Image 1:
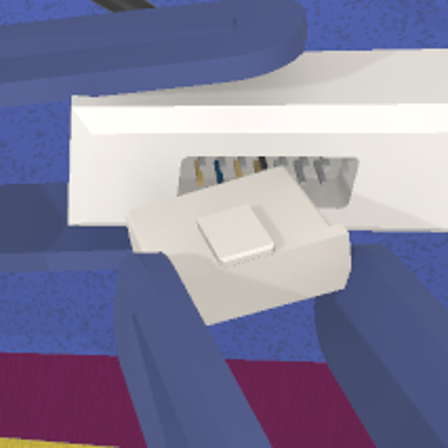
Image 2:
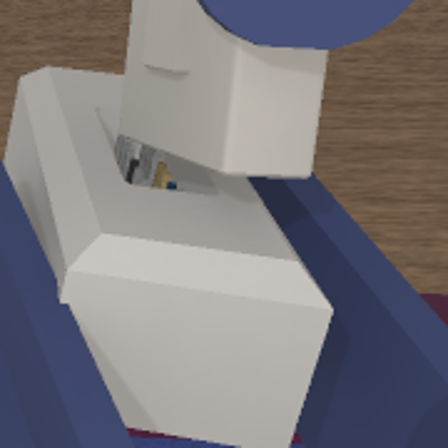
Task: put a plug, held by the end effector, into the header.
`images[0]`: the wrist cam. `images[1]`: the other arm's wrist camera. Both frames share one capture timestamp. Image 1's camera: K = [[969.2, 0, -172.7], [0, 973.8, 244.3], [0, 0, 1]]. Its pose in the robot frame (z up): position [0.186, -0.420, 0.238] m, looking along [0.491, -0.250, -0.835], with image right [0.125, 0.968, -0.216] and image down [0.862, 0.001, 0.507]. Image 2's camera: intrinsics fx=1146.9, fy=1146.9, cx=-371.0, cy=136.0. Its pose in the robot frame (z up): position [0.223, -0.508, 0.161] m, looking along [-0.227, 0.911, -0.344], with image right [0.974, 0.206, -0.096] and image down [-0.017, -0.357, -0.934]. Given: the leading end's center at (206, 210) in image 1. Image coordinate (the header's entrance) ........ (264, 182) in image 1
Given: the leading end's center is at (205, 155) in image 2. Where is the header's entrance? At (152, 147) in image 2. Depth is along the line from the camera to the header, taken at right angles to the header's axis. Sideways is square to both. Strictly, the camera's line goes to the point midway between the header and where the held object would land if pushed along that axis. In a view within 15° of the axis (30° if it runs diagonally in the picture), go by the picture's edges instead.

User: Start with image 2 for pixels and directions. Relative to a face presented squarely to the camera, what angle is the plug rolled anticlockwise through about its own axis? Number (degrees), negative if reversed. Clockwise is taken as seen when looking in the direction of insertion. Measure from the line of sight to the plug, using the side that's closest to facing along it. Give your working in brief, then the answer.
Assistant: Across its leading end, its midline runs from (163, 153) to (246, 156)
Square to the camera, that would run from (159, 150) to (252, 160)
So it's rolled about 28° anticlockwise
So: 28
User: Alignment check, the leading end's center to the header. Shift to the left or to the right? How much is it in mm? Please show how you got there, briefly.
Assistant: Leading end at (205, 155), header at (152, 147)
Gap along the axis ≈ 2.4 mm
Pushed straight in, it lands at (199, 179)
Its miss has a component of 53.2 px to the right
Scale that way ≈ 11.8 px/mm
Offset = 53.2 / 11.8 = 4.5 mm
So: left, 4.5 mm
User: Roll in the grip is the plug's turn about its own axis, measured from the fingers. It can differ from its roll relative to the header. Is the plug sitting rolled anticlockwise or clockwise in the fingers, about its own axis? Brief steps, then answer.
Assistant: Across its leading end, its midline runs from (163, 153) to (246, 156)
Square in the fingers, that would run from (159, 151) to (251, 159)
So it's rolled about 18° anticlockwise
So: anticlockwise
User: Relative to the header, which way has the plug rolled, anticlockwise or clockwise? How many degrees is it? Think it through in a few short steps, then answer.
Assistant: Across its leading end, its midline runs from (163, 153) to (246, 156)
Matched to the header, that would run from (160, 152) to (250, 158)
So it's rolled about 13° anticlockwise
So: anticlockwise, 13°
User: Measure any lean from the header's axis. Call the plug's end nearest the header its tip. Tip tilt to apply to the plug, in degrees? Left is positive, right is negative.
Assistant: +7°
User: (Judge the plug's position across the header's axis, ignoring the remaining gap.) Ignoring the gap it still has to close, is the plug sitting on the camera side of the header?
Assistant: Yes
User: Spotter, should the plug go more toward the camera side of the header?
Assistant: No
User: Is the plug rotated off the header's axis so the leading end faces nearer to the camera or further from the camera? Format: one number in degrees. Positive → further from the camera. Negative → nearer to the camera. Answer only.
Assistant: -11
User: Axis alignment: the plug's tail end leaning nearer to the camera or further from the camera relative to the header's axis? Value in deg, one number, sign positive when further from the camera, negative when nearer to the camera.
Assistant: 11
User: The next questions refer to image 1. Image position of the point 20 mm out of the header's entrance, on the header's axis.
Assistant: (290, 285)
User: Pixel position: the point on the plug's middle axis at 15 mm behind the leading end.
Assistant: (248, 279)
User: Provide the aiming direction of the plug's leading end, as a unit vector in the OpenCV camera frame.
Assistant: [-0.01, -0.57, 0.82]
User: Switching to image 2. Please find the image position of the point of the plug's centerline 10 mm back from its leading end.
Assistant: (218, 44)
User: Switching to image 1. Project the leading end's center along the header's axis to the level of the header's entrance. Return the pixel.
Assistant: (205, 199)
